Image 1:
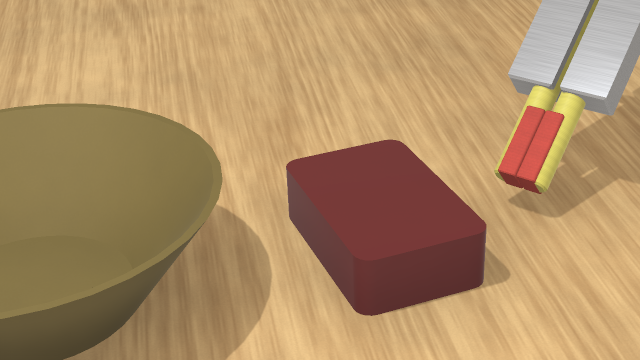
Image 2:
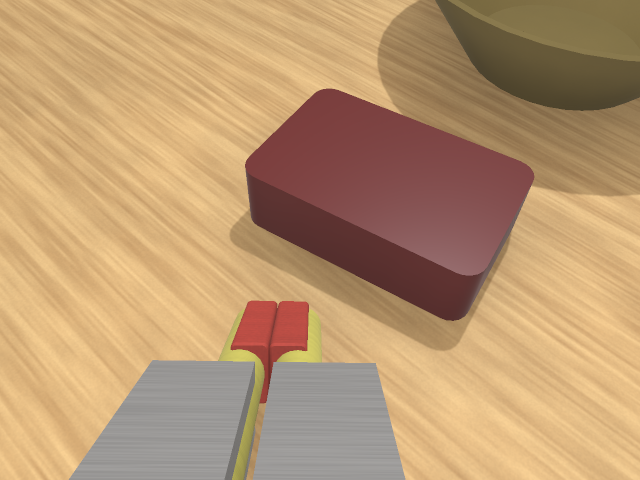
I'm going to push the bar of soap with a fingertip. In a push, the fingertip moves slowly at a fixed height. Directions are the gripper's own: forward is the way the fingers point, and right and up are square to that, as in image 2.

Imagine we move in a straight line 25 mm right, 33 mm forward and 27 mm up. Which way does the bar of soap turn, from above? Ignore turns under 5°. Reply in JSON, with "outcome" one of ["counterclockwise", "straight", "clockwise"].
{"outcome": "straight"}
